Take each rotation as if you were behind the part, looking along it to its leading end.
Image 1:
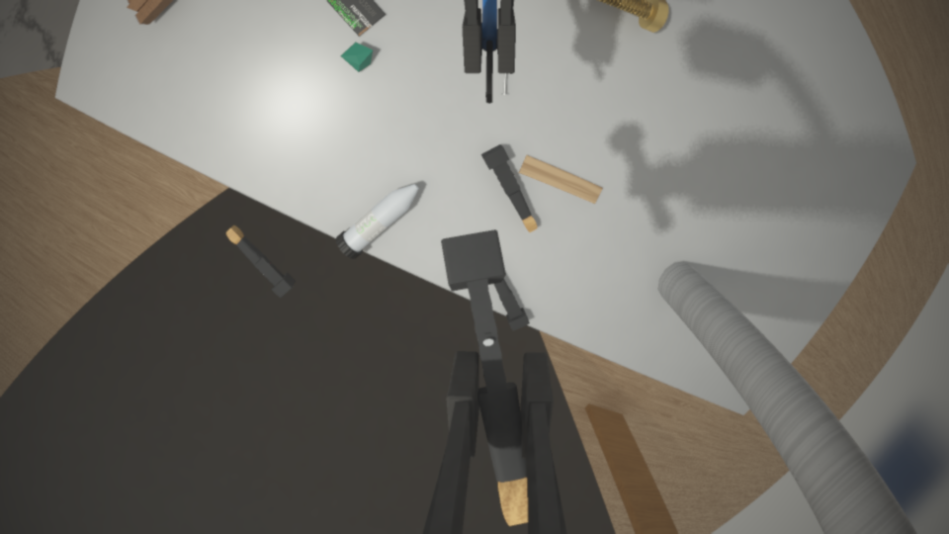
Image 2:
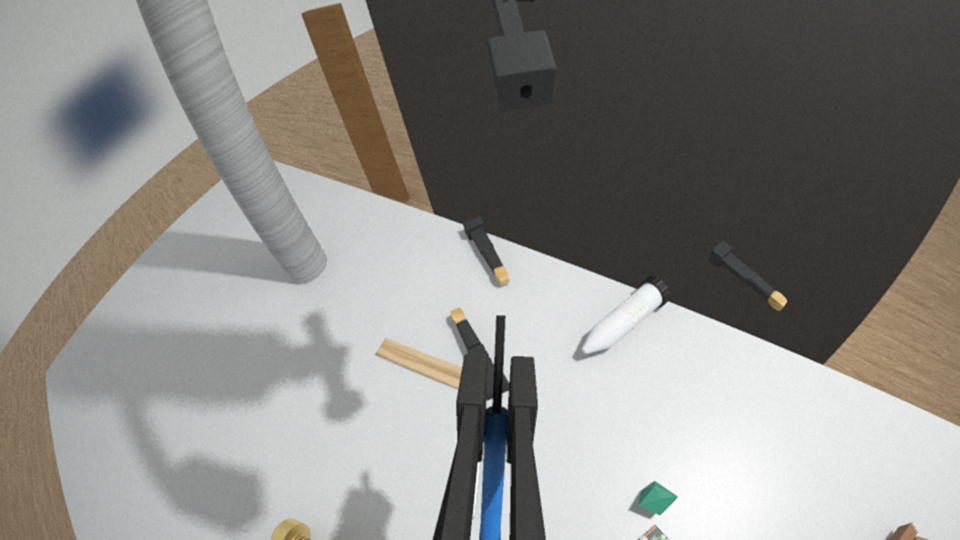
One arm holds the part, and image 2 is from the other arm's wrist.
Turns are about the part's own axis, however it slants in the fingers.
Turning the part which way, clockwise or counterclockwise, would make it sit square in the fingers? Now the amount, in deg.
counterclockwise, 4°
